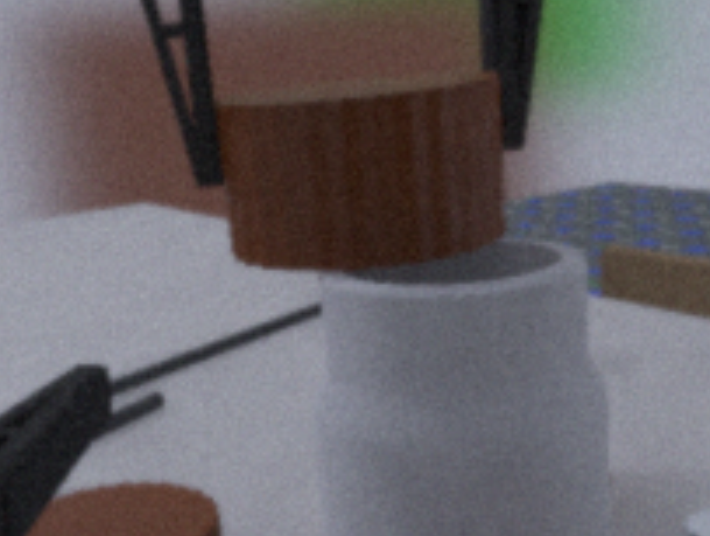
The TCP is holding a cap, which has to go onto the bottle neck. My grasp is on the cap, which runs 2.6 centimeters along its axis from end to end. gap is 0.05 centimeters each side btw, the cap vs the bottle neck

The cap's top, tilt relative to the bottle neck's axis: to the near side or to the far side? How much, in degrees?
near side, 1 deg
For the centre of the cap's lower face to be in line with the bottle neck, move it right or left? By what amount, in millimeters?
right, 13.2 mm
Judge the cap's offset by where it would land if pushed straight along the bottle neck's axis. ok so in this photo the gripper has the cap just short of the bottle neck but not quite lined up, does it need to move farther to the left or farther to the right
farther to the right
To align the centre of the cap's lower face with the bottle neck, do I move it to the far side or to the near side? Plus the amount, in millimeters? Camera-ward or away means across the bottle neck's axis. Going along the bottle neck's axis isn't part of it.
Can't tell exactly from this view: somewhere between 27.0 mm to the near side and 16.0 mm to the near side. I'd look again from closer, or from another side.
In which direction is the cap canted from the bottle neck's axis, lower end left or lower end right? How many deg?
right, 1 deg
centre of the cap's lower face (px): (367,239)
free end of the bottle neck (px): (450,261)
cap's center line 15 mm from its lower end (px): (360,152)
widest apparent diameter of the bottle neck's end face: 258 px
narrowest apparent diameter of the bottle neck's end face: 50 px
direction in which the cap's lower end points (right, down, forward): [0.10, 0.95, 0.28]
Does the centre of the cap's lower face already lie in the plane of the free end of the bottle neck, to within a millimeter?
yes
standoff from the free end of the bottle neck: 1.0 mm
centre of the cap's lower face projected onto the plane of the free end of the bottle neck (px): (368,245)
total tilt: 1 deg
